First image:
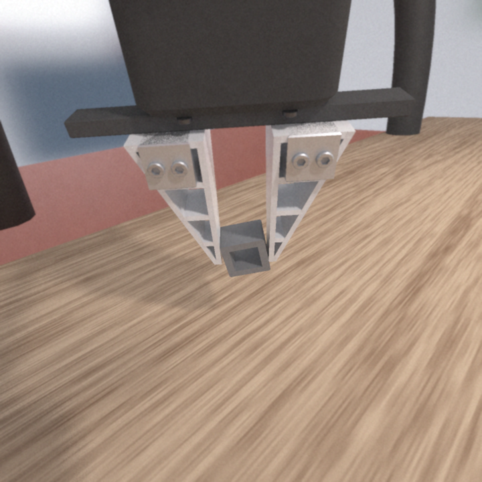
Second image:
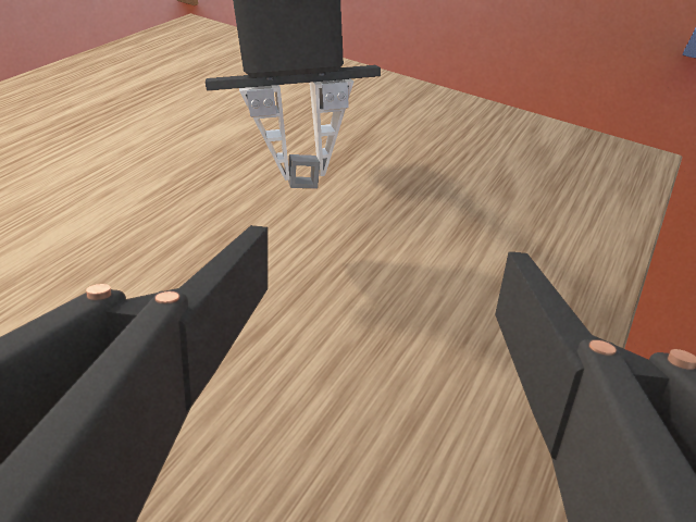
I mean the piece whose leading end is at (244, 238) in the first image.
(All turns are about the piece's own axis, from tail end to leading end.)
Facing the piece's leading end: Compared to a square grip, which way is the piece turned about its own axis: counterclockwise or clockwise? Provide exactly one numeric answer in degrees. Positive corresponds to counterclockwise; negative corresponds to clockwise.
-9
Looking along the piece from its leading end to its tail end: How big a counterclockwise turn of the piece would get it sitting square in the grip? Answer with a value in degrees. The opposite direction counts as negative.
9
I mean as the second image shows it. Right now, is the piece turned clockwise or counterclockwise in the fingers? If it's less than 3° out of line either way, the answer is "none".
Clockwise
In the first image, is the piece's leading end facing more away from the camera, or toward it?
Away
